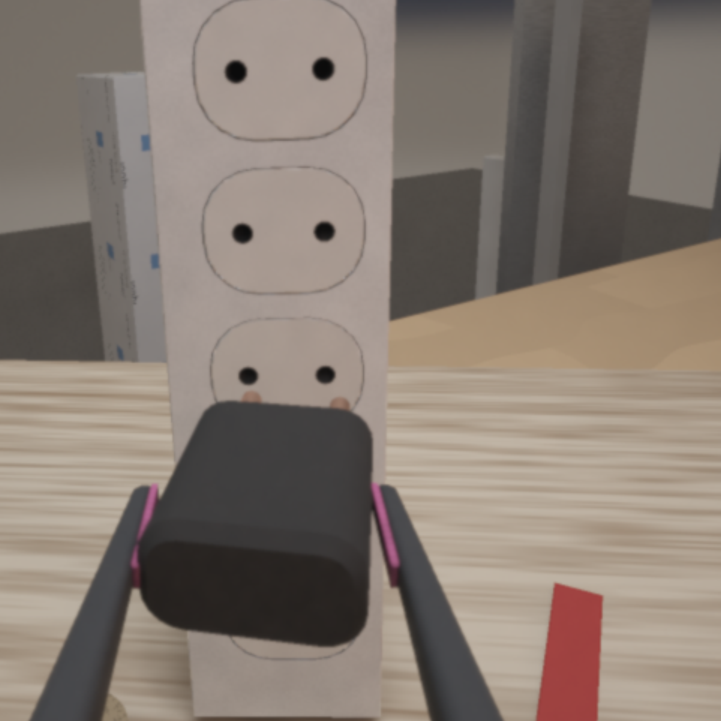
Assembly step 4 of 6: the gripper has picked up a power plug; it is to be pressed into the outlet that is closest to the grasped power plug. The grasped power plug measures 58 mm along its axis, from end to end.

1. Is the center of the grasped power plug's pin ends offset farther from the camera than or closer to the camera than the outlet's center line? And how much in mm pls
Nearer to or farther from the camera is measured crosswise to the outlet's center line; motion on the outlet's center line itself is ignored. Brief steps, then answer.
Tip at [295, 401], outlet at [286, 375]
Gap along the axis ≈ 22.1 mm
Pushed straight in, it lands at [294, 359]
Its miss has a component of 16.1 px closer to the camera
Scale that way ≈ 3.73 px/mm
Offset = 16.1 / 3.73 = 4.3 mm
Answer: 4.3 mm closer
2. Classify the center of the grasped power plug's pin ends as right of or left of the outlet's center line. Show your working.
Tip at [295, 401], outlet at [286, 375]
Gap along the axis ≈ 22.1 mm
Pushed straight in, it lands at [294, 359]
Its miss has a component of 7.8 px right
Scale that way ≈ 4.08 px/mm
Offset = 7.8 / 4.08 = 1.9 mm
Answer: right
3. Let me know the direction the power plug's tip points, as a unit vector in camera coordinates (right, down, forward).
[0.16, -0.28, 0.95]
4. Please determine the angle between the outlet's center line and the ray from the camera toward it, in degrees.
26
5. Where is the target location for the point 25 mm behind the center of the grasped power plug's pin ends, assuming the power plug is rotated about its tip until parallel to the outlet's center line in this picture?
[298, 466]
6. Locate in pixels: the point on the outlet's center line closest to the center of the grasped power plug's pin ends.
[287, 419]
